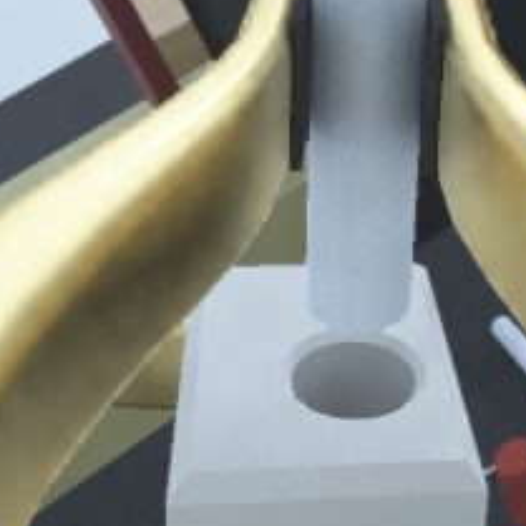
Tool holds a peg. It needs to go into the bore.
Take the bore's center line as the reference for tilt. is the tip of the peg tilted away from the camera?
yes
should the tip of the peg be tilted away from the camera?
no
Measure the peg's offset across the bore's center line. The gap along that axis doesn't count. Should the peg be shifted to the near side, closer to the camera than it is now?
No
